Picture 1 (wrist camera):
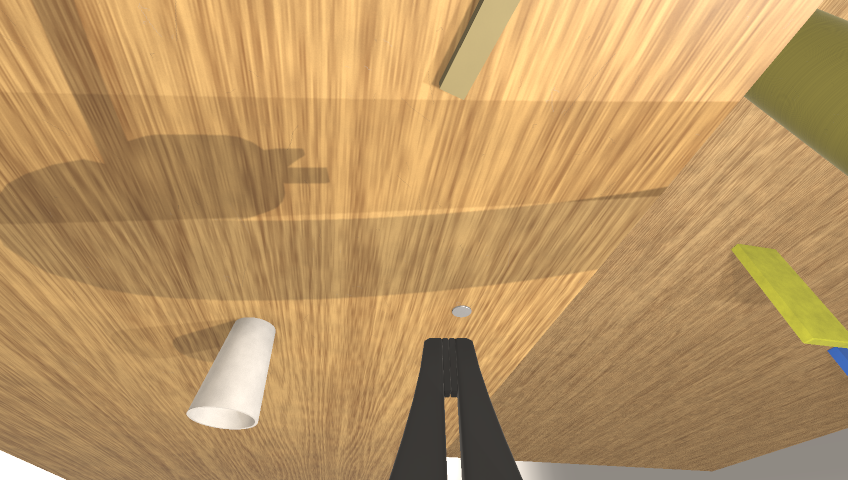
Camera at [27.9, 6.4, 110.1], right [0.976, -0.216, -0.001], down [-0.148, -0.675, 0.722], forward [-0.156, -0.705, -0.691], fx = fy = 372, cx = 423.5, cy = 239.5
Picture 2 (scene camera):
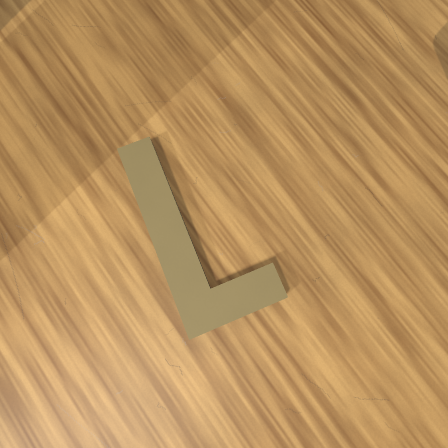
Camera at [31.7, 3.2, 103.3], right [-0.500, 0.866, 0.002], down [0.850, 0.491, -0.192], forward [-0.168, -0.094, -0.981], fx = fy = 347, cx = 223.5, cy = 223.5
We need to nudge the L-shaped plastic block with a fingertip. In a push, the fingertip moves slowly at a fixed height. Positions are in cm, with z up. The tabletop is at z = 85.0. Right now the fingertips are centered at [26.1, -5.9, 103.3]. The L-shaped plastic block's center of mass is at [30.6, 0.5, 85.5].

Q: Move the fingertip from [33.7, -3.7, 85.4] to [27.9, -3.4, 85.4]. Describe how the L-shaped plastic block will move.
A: It slides, and turns clockwise by about 15° (seen from above).
